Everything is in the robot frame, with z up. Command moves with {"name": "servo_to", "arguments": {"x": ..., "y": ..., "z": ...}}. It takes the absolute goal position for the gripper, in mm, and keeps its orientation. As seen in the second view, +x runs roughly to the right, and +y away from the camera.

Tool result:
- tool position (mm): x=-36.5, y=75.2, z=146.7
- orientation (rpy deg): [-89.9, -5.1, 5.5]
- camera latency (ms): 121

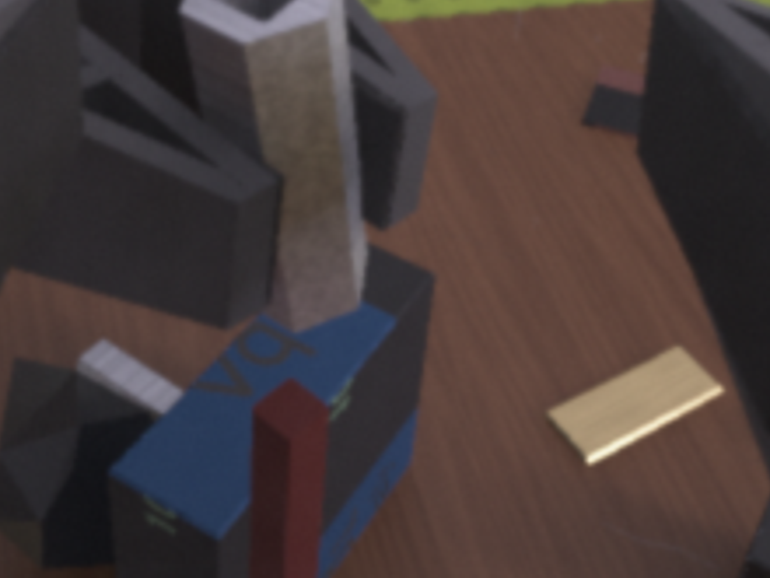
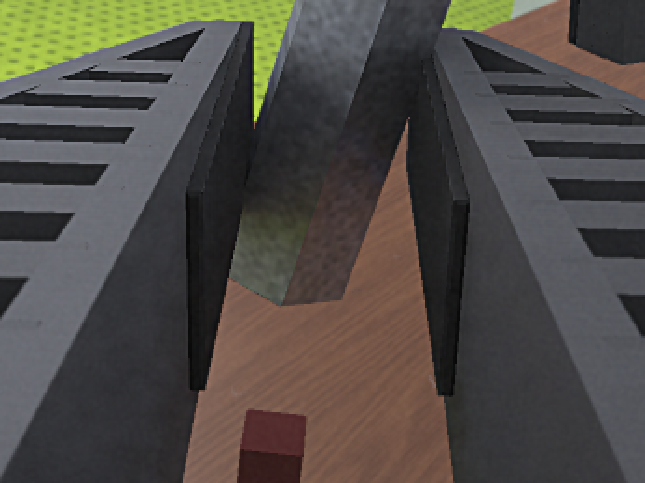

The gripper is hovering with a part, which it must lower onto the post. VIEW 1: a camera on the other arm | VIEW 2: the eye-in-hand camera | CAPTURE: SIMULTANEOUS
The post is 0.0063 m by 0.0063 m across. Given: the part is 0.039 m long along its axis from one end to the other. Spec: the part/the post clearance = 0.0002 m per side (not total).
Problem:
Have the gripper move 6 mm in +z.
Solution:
{"name": "servo_to", "arguments": {"x": -36.5, "y": 75.2, "z": 152.7}}
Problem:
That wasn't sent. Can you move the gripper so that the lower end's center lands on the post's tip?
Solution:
{"name": "servo_to", "arguments": {"x": -35.0, "y": 75.4, "z": 127.8}}
